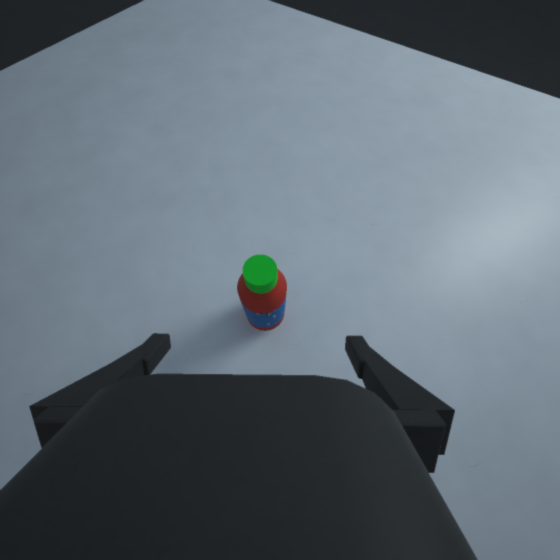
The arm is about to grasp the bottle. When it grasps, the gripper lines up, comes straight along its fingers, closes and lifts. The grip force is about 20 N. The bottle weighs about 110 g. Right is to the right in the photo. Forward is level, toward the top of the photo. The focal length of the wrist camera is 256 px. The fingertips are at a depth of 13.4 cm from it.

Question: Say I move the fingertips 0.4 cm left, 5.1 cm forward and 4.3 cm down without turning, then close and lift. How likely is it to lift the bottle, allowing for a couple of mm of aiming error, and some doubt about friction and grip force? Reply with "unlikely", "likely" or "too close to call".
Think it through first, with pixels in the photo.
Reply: Open fingertips: [199, 283] and [319, 285]
Their height above the table: 11.8 cm
Way in: clear.
Between the pads: nothing. They close 0.5 cm short of it.
Answer: unlikely
